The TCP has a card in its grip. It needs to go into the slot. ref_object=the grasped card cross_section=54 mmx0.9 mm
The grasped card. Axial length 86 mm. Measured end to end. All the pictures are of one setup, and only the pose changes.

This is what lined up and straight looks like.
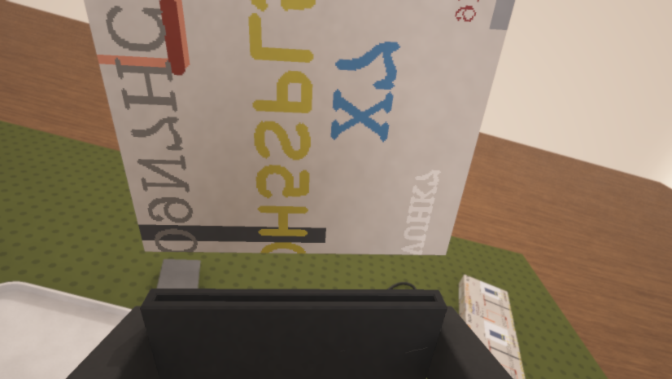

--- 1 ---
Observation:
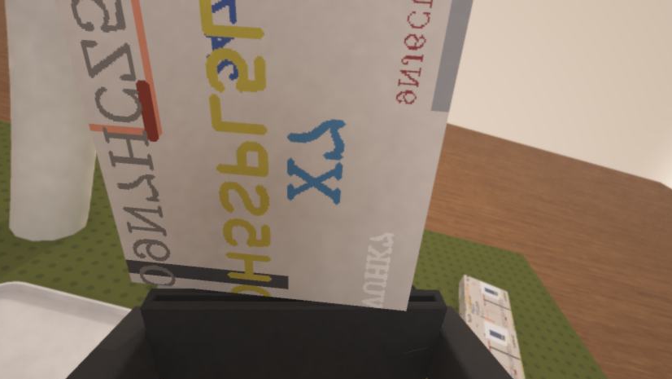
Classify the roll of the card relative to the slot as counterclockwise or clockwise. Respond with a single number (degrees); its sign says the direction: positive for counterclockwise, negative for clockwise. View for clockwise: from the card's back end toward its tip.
-8
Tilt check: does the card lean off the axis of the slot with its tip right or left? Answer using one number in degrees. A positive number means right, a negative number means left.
0
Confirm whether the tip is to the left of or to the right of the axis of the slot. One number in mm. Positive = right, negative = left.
-6.3
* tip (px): [266, 295]
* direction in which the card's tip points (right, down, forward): [-0.06, 0.88, 0.48]

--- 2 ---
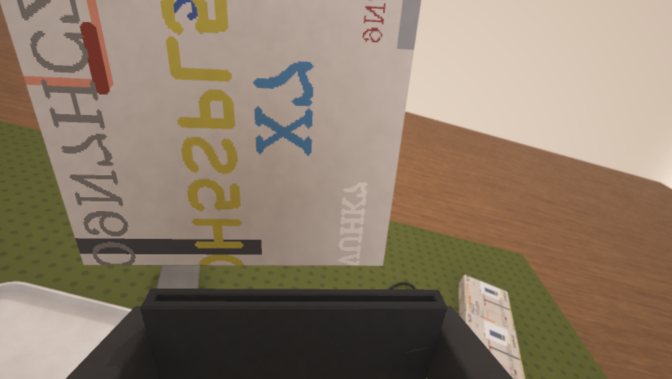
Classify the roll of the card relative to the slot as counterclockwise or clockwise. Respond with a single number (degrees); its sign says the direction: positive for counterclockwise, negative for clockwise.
0
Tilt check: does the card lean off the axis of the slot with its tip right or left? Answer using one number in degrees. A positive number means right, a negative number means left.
0
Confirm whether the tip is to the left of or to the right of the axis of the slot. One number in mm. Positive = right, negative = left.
-11.2
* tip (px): [238, 264]
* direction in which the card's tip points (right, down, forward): [-0.05, 0.89, 0.45]

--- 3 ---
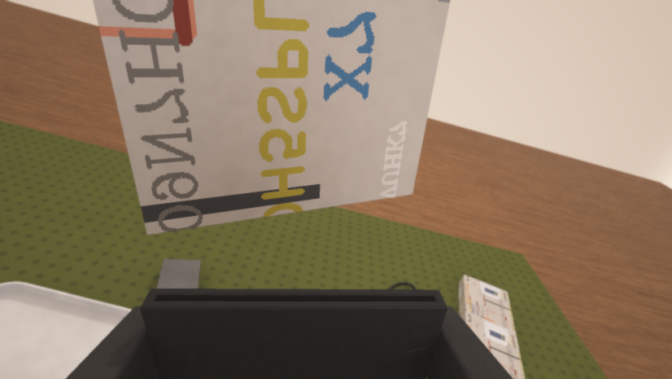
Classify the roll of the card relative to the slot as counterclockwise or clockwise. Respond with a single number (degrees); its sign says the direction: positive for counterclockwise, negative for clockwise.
+19
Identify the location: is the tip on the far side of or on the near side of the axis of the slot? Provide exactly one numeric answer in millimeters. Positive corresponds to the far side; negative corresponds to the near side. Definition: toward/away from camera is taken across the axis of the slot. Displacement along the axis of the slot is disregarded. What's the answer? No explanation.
+9.2
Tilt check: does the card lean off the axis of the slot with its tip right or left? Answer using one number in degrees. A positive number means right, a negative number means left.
0
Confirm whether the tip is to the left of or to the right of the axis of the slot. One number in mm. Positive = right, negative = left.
-0.7
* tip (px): [297, 211]
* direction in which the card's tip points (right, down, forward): [-0.06, 0.87, 0.49]

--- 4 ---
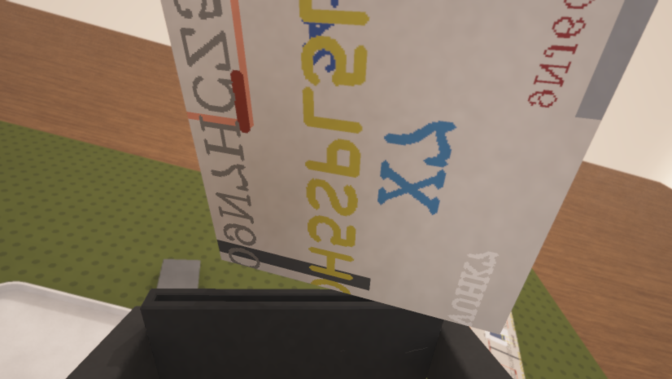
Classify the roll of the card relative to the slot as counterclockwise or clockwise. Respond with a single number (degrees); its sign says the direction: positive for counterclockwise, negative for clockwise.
-22
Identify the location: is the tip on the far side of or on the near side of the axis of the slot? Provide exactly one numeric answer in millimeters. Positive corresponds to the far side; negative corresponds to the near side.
-1.3
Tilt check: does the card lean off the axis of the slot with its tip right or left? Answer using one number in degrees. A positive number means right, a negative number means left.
+3
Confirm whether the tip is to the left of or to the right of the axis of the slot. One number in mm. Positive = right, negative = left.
+9.0
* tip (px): [346, 292]
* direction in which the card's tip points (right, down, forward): [-0.01, 0.82, 0.58]

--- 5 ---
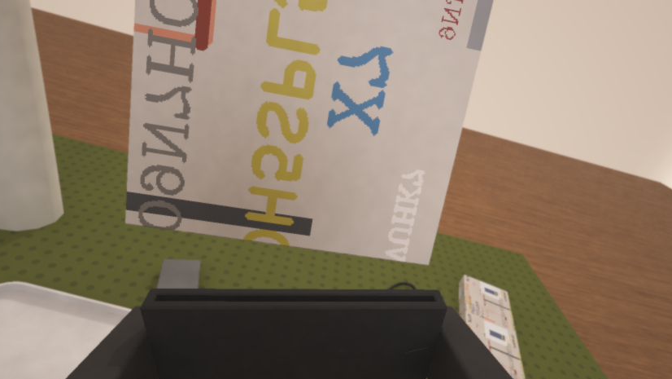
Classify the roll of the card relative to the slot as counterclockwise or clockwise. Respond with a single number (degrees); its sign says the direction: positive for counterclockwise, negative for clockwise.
-1
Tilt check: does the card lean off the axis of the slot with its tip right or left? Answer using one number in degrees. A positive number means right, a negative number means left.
-8
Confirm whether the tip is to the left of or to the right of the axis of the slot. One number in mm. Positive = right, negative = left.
-3.0
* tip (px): [283, 245]
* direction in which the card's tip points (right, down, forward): [-0.17, 0.96, 0.21]

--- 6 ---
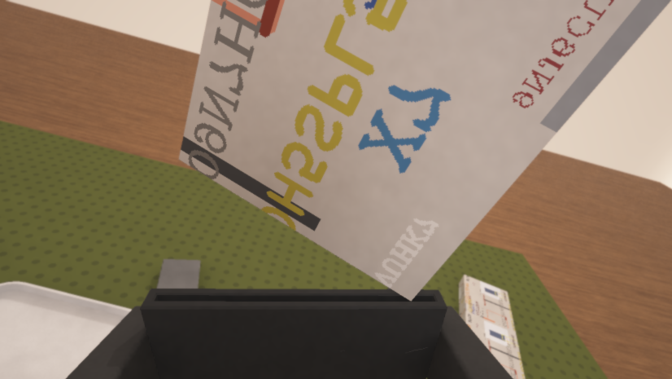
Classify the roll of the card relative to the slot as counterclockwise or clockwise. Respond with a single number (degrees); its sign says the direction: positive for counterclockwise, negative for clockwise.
-23
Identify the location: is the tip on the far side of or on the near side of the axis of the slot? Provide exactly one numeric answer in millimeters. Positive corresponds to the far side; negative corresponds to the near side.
+7.3
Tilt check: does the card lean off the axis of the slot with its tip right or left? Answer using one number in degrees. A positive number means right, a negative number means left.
-19
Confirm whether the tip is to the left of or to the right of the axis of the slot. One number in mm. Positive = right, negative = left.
-1.7
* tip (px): [292, 227]
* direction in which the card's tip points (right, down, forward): [-0.40, 0.74, 0.54]

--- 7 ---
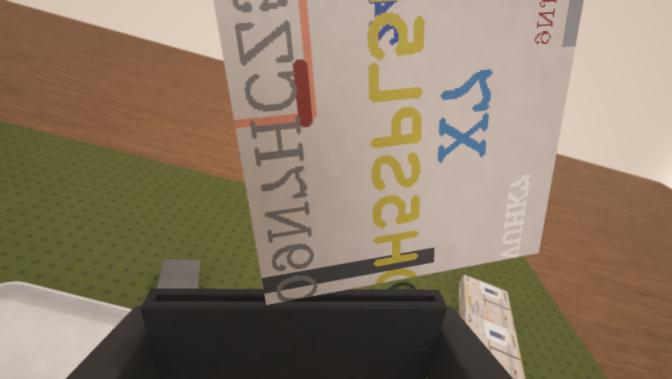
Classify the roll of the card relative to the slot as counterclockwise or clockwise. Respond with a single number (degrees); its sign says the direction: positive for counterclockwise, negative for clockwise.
+9
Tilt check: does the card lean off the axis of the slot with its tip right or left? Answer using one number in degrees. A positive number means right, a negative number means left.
+8
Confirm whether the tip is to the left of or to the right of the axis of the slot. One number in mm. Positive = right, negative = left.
+20.7
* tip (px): [410, 276]
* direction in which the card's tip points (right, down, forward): [0.07, 0.92, 0.38]
